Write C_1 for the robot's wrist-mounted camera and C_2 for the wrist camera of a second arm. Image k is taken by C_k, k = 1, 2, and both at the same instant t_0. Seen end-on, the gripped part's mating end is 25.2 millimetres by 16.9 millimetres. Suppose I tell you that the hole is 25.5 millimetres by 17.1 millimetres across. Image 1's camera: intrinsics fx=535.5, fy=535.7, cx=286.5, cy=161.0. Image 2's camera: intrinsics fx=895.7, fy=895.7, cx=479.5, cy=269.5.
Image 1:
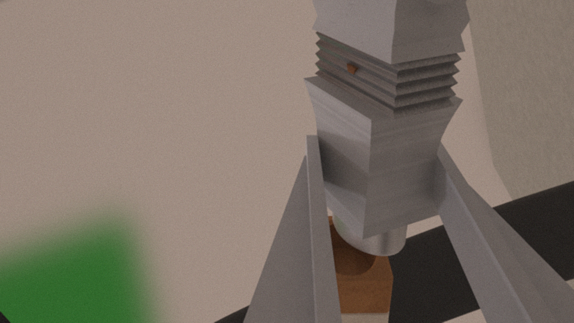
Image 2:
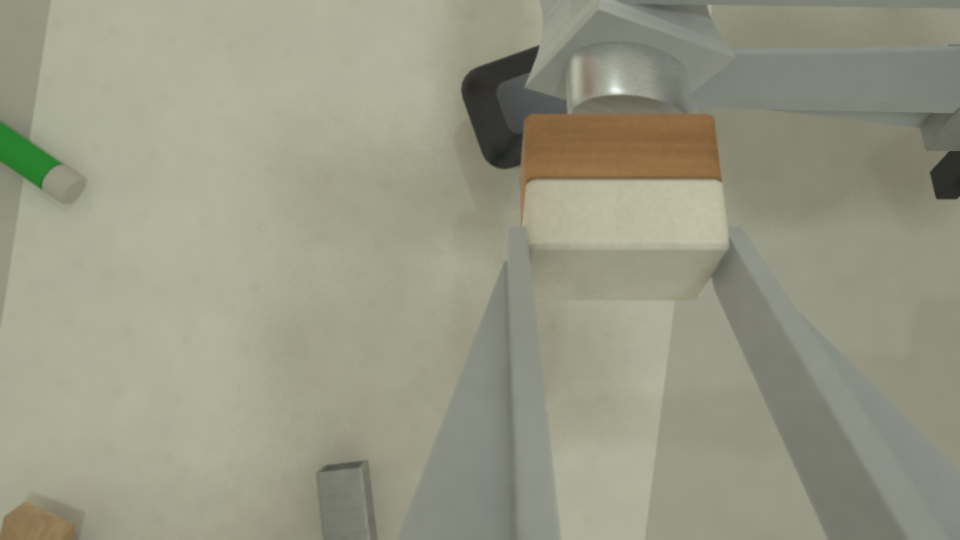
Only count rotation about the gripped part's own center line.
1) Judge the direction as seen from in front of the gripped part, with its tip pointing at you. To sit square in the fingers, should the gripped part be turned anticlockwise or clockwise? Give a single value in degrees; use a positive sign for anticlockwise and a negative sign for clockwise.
27
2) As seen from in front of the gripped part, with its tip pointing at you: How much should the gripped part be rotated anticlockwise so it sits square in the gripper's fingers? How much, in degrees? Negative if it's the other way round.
27
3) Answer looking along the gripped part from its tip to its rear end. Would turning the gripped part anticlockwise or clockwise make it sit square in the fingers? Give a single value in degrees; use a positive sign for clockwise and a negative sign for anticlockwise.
-27
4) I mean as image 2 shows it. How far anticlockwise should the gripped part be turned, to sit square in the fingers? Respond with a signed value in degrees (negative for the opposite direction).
27
